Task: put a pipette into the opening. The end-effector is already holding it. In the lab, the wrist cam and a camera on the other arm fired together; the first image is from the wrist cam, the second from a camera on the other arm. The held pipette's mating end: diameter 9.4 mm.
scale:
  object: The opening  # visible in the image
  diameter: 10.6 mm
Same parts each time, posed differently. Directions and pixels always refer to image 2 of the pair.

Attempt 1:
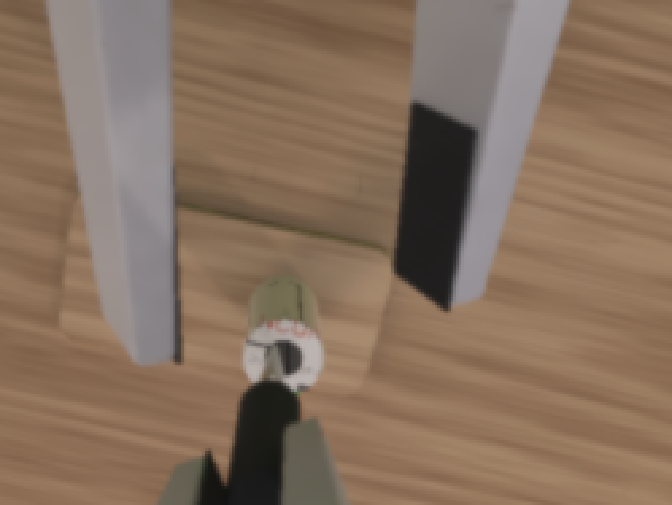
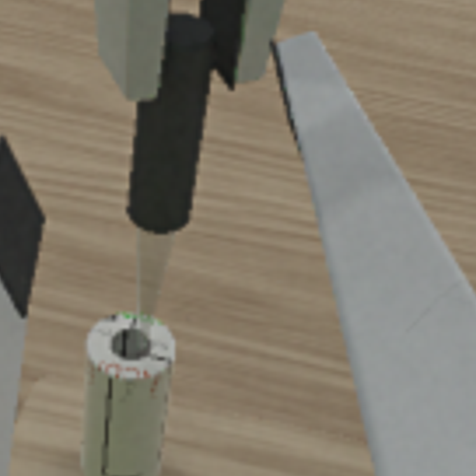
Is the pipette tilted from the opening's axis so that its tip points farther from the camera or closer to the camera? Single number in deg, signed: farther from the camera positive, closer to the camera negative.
0.3
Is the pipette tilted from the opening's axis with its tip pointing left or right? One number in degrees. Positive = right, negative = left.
-1.1
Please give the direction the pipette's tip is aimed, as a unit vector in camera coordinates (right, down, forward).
[-0.09, 0.79, 0.61]
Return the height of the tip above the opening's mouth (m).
0.003

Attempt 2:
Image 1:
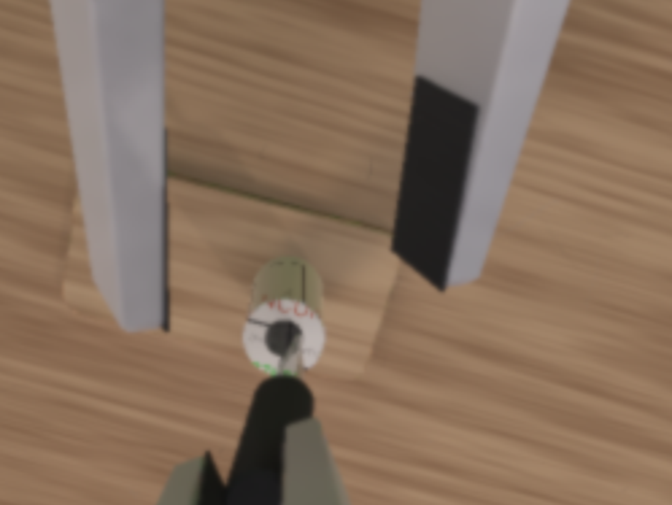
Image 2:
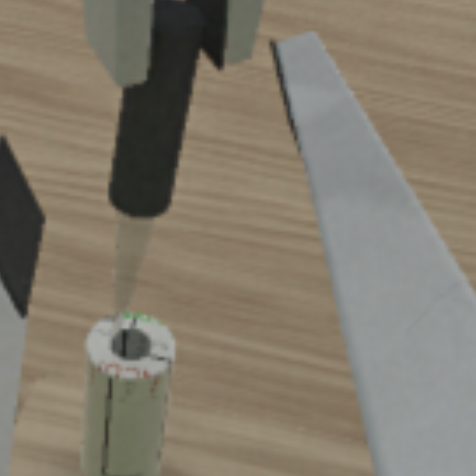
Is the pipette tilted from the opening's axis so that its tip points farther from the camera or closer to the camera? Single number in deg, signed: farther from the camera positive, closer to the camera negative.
-1.3
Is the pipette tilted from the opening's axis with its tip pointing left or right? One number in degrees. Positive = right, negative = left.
-3.8
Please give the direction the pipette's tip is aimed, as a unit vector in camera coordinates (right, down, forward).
[-0.13, 0.80, 0.59]
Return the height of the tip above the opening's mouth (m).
0.004

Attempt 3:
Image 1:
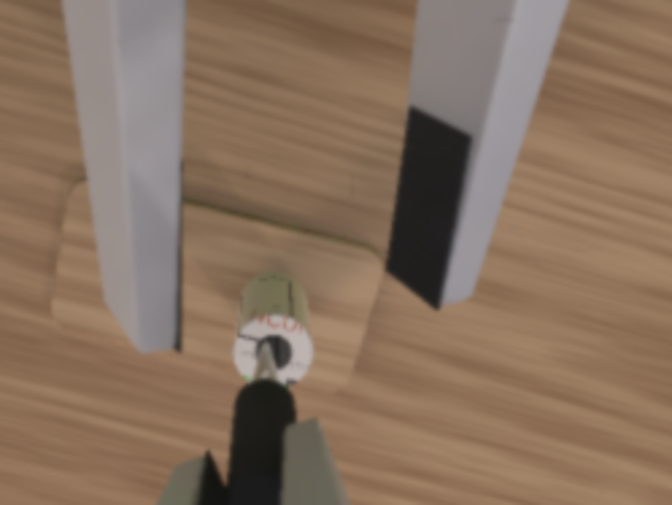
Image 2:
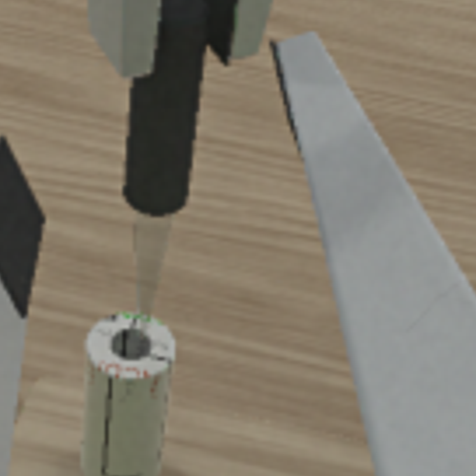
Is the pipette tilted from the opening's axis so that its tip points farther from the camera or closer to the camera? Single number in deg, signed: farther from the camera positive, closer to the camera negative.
0.0
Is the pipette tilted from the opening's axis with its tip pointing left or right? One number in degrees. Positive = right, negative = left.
0.0
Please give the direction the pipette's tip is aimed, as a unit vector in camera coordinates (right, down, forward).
[-0.07, 0.79, 0.61]
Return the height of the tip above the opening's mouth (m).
0.008

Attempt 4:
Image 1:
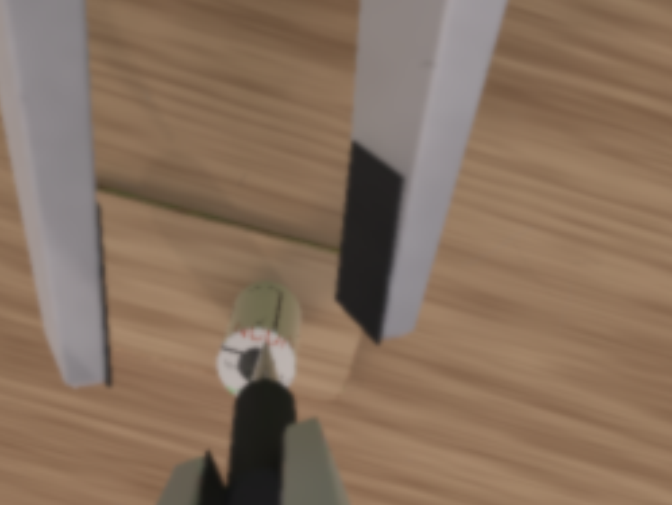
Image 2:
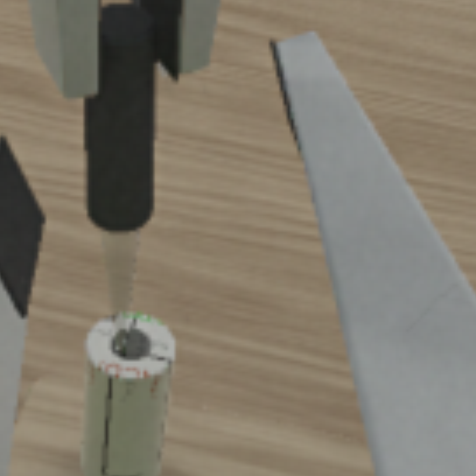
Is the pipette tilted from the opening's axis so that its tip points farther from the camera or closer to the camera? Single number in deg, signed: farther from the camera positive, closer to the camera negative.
1.2
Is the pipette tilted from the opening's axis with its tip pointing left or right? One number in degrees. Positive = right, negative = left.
3.1
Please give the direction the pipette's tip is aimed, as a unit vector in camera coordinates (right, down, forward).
[-0.01, 0.78, 0.62]
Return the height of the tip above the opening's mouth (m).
0.008

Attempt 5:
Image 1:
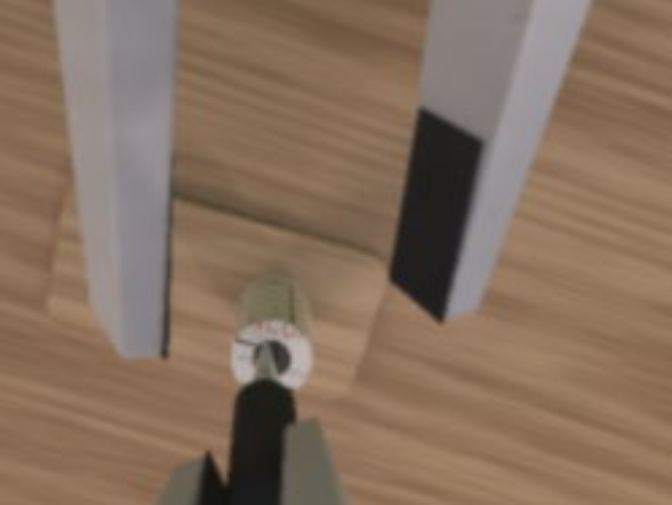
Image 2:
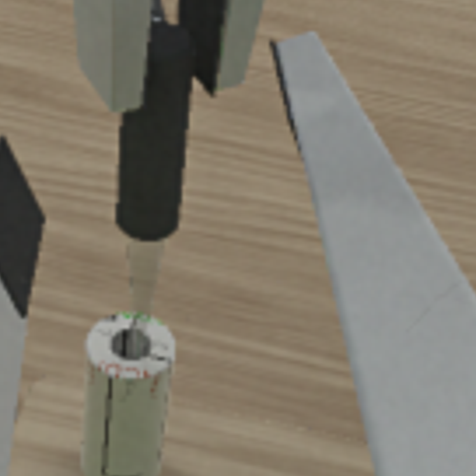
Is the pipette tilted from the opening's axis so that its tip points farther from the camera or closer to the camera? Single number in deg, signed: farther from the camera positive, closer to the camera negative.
0.0
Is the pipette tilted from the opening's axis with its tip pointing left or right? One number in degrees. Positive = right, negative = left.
0.9
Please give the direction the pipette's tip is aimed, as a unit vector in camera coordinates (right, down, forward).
[-0.05, 0.79, 0.61]
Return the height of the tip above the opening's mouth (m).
0.000
